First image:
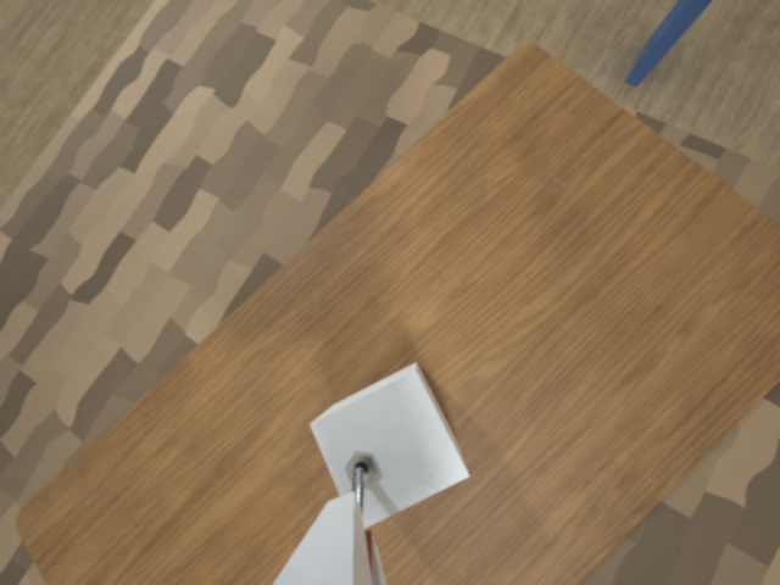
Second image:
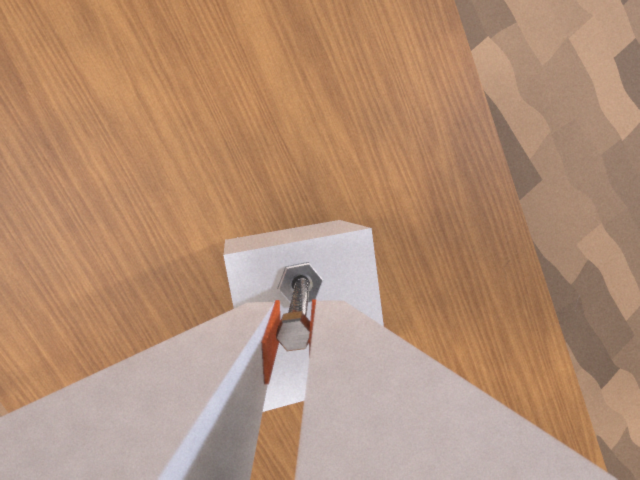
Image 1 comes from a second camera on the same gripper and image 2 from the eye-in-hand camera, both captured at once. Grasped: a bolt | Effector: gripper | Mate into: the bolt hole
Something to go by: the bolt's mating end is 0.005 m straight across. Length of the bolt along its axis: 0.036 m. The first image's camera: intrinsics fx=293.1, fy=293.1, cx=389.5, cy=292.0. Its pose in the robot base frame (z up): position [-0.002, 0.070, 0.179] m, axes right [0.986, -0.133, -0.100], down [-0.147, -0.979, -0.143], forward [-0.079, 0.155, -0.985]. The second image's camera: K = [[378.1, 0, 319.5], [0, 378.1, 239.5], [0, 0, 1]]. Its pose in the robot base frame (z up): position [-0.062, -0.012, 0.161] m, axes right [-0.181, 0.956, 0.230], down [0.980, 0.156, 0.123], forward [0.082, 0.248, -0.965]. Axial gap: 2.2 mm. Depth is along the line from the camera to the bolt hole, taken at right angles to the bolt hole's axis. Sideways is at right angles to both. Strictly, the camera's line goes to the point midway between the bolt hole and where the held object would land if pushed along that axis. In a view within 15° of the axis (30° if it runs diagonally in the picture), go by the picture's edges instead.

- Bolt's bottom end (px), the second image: [302, 285]
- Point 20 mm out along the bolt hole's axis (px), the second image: [314, 301]
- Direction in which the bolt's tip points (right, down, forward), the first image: [-0.05, -0.06, 1.00]

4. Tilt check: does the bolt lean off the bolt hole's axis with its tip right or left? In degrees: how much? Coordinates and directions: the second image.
13.8° right

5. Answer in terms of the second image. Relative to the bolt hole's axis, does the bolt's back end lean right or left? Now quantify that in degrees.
13.8° left

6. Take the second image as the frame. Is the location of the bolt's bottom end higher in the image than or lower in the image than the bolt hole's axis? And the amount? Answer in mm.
0.4 mm higher
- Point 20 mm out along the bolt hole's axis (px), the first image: [350, 494]
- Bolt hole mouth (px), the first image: [361, 470]
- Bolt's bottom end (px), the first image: [359, 472]
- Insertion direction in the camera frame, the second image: [-0.23, -0.12, 0.97]

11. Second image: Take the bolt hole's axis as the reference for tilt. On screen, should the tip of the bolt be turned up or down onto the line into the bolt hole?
down

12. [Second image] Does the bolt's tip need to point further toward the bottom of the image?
Yes
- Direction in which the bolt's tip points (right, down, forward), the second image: [0.01, -0.20, 0.98]
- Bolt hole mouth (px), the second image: [301, 284]
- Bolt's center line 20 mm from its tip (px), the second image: [298, 308]
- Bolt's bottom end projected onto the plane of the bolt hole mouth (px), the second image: [301, 283]
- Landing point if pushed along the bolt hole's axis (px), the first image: [360, 470]
